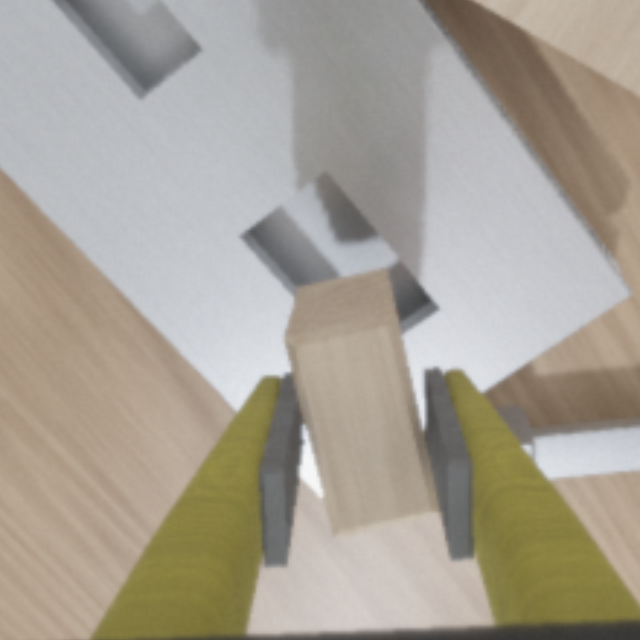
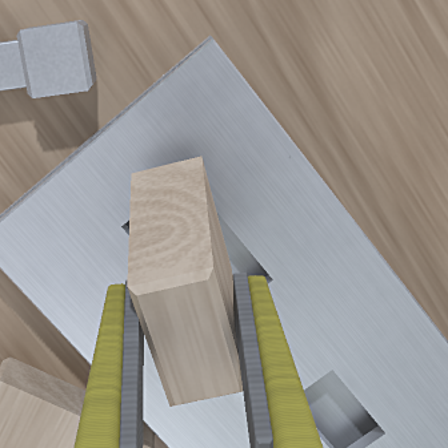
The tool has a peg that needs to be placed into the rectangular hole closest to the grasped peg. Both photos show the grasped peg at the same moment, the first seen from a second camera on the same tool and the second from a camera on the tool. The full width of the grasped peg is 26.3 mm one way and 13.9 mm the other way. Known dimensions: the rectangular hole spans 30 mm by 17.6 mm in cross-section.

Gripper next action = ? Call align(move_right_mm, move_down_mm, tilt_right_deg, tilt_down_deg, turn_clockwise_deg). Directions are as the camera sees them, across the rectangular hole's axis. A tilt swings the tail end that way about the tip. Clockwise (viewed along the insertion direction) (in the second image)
align(3.4, 9.9, -1, -16, -25)
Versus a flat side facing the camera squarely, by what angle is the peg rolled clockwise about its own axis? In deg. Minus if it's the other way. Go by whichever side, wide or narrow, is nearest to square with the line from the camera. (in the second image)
-11
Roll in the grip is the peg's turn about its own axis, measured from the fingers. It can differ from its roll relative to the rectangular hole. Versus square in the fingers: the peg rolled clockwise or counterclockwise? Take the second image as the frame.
counterclockwise
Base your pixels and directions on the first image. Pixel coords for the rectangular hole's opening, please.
(341, 273)
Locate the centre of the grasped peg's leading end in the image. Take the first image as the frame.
(361, 356)
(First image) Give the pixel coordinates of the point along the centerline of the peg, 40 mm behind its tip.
(363, 428)
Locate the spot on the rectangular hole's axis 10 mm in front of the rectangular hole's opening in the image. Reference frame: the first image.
(341, 300)
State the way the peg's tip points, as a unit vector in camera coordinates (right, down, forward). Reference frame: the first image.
[-0.03, -0.18, 0.98]
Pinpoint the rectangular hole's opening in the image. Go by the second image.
(198, 253)
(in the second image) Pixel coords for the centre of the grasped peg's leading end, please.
(183, 219)
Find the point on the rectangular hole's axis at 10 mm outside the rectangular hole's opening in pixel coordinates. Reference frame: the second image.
(199, 267)
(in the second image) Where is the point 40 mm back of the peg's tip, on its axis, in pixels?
(190, 342)
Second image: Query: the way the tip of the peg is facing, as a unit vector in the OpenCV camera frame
[-0.02, -0.59, 0.80]
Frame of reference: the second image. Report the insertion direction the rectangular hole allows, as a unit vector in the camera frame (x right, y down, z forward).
[0.00, -0.35, 0.94]
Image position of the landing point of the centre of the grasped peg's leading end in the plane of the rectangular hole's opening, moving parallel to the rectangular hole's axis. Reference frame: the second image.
(182, 208)
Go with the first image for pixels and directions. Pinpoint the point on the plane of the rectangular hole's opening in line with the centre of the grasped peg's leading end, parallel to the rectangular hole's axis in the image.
(360, 329)
